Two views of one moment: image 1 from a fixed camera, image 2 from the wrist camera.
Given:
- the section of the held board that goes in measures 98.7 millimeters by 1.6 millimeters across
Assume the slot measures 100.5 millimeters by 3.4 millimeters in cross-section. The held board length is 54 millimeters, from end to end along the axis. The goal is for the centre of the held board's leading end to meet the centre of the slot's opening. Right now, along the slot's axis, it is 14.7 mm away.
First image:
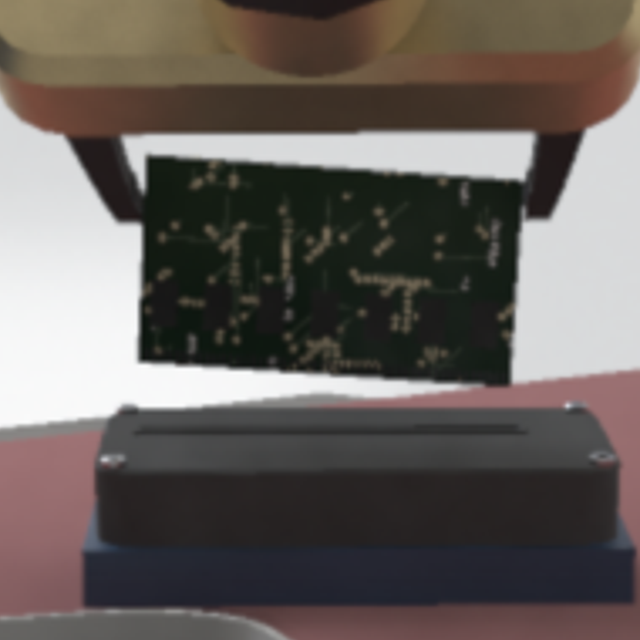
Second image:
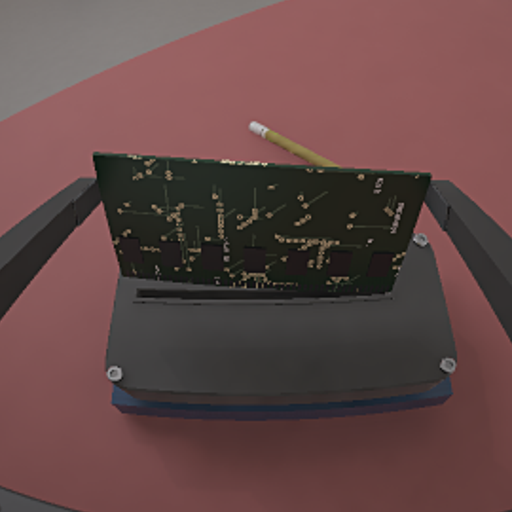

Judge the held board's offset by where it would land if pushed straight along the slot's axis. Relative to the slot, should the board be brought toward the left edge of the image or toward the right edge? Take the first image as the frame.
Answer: It should be brought toward the right edge.
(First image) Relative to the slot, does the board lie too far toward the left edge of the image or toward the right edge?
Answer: It lies too far toward the left edge.
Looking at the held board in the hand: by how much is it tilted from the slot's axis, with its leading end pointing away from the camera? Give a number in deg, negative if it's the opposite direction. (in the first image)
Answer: -13
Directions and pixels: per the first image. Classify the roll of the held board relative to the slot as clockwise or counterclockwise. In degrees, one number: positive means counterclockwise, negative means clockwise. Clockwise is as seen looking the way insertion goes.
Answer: -2
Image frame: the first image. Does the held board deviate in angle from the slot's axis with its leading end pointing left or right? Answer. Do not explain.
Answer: left
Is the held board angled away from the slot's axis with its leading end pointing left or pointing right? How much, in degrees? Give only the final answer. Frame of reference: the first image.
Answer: left, 4°
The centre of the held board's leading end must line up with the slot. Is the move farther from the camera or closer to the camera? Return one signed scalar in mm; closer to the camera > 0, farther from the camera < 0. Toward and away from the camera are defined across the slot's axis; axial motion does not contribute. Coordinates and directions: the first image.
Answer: -3
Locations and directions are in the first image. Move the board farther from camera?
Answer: Yes
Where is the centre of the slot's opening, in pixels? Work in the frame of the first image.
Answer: (330, 427)
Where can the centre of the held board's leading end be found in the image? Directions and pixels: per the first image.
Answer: (324, 375)
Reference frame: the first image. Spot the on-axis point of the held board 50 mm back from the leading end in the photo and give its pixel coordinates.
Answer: (334, 182)
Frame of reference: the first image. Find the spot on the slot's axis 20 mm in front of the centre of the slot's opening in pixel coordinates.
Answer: (329, 353)
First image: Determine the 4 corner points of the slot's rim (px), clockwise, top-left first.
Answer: (144, 426), (513, 425), (514, 428), (143, 429)
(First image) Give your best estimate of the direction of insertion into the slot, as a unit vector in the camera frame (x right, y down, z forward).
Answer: [-0.01, 0.93, 0.36]
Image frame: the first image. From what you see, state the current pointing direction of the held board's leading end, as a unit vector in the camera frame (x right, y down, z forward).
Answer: [-0.06, 0.99, 0.14]
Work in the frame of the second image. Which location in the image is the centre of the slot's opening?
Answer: (261, 295)
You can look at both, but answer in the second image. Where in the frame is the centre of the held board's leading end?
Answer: (256, 287)
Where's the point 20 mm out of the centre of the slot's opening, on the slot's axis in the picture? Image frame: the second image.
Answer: (259, 272)
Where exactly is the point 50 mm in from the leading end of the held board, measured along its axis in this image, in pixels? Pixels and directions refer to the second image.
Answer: (260, 175)
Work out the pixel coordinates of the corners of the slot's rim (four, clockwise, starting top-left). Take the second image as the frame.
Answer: (140, 289), (385, 286), (386, 293), (139, 296)
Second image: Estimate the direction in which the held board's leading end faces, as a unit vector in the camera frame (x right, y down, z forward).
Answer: [-0.09, 0.83, 0.56]
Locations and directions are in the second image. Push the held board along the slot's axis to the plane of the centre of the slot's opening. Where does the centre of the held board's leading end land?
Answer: (257, 303)
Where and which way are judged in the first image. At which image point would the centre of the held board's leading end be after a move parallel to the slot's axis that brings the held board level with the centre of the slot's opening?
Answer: (324, 430)
